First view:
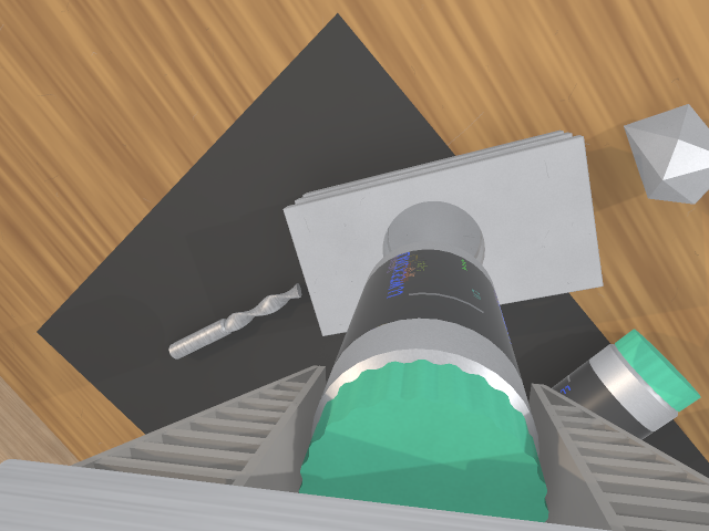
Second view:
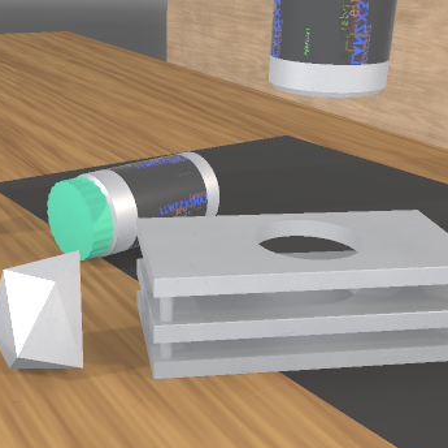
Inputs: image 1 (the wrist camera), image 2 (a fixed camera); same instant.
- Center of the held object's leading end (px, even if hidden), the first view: [428, 302]
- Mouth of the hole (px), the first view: [433, 251]
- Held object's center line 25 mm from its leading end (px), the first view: [427, 335]
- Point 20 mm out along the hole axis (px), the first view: [432, 264]
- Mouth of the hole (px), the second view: [308, 238]
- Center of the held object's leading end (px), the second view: [326, 87]
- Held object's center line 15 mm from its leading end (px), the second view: [330, 46]
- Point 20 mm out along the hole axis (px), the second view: [313, 192]
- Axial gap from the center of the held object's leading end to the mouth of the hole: 62.1 mm
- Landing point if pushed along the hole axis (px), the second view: [310, 239]
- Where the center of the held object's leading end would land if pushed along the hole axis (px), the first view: [431, 249]

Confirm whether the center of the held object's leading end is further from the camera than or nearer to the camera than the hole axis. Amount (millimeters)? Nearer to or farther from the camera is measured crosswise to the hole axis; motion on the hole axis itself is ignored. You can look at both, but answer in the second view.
Nearer, 0.5 mm

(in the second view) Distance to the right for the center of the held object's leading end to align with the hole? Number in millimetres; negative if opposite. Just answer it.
-0.7
